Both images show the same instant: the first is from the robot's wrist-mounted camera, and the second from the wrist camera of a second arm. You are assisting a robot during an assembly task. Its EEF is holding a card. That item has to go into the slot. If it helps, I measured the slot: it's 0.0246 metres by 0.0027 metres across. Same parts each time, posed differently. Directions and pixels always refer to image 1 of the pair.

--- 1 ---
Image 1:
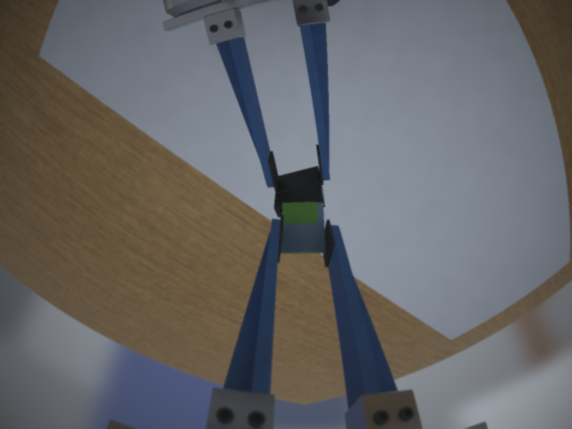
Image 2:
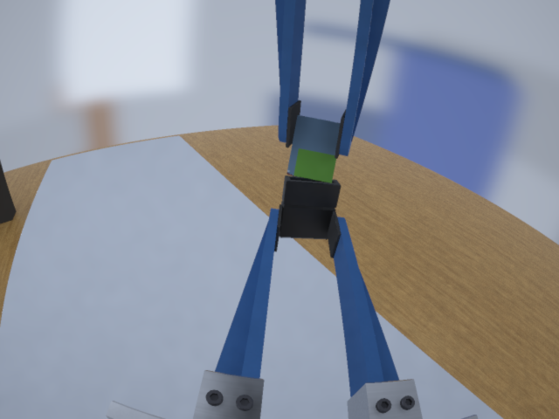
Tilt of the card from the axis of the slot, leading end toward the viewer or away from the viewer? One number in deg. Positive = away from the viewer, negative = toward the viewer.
-16
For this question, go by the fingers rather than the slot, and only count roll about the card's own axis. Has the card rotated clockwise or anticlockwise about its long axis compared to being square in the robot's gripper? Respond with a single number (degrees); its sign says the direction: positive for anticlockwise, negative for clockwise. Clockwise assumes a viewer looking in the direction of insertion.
11
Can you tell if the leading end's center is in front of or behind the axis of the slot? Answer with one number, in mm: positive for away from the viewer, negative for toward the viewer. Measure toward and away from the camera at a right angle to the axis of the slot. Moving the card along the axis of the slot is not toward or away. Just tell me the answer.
-6
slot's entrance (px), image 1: (299, 207)
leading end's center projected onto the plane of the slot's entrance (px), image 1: (302, 200)

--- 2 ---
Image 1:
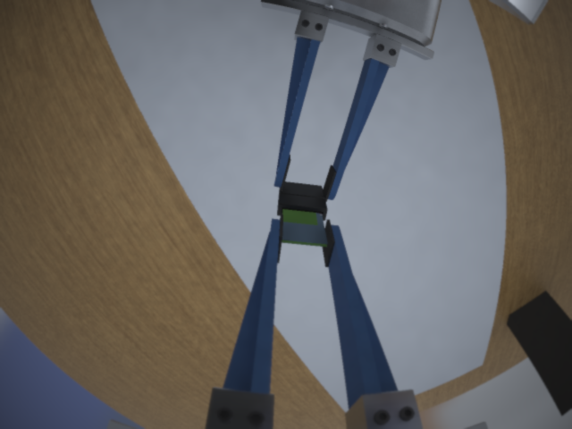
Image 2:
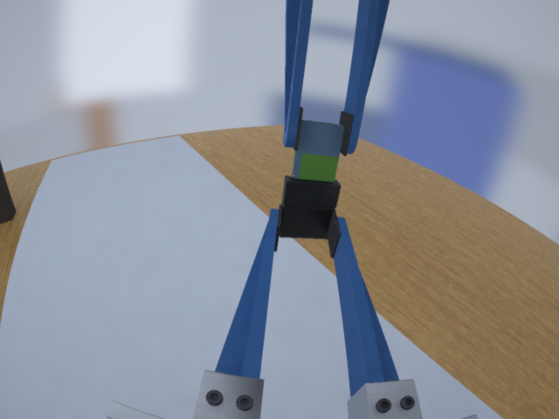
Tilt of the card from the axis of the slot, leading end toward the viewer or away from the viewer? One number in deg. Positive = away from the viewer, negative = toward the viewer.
0
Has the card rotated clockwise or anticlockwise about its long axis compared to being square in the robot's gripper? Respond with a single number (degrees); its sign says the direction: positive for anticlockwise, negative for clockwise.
0
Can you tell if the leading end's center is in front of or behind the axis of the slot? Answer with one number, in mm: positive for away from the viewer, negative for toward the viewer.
0
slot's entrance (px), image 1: (302, 212)
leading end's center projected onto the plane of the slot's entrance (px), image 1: (302, 212)

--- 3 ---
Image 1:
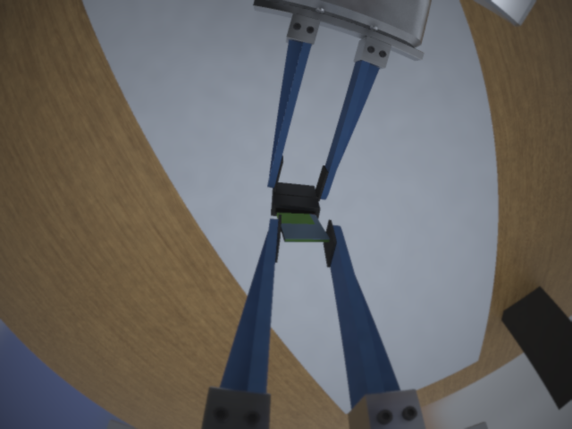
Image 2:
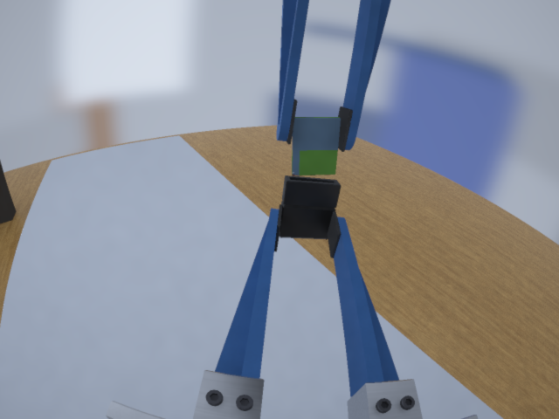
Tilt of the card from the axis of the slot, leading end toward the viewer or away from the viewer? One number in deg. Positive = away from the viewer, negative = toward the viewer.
5
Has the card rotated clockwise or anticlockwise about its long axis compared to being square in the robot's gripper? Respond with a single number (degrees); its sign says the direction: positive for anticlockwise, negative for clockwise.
1
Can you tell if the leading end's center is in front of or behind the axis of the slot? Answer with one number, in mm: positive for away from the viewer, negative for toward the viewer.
0
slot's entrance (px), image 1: (295, 212)
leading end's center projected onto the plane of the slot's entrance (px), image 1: (295, 212)

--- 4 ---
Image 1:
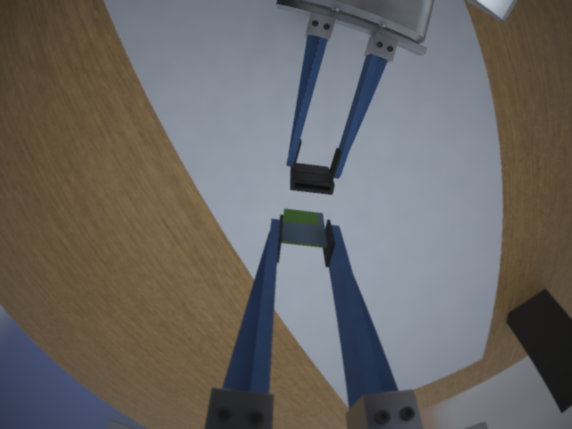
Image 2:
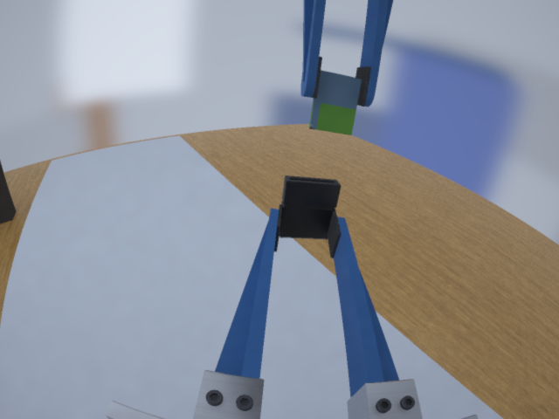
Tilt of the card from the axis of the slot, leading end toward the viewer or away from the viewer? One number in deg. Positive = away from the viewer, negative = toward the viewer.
-1
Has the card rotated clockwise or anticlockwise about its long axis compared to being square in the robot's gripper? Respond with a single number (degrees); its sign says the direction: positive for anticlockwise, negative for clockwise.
0
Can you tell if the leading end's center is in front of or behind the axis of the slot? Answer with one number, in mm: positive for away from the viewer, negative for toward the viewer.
3
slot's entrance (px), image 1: (312, 187)
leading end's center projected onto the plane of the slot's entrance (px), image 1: (301, 193)
